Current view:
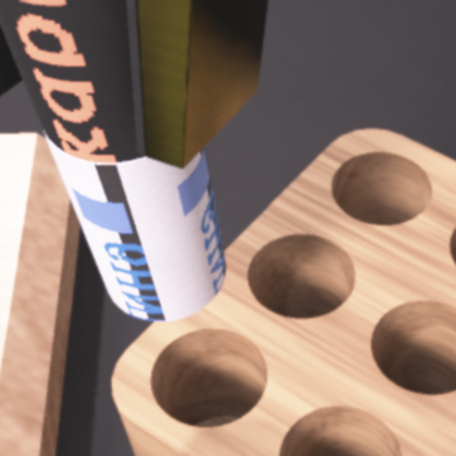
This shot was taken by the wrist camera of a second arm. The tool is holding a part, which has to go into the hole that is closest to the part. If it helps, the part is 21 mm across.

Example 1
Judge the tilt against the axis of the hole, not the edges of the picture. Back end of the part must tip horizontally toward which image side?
Right

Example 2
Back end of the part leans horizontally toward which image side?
Left

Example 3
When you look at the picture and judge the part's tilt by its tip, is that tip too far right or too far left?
The tip is too far right.

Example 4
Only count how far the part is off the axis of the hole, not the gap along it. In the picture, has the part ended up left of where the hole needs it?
Yes

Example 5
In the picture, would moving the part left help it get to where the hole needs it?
No

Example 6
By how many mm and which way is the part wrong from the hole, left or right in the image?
4.0 mm left

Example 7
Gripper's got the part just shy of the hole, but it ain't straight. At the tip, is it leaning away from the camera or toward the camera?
Away

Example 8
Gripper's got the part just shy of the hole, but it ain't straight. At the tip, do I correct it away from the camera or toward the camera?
Toward

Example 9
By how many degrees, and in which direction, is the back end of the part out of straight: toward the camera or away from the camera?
2°, toward the camera

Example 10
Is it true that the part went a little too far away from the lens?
Yes
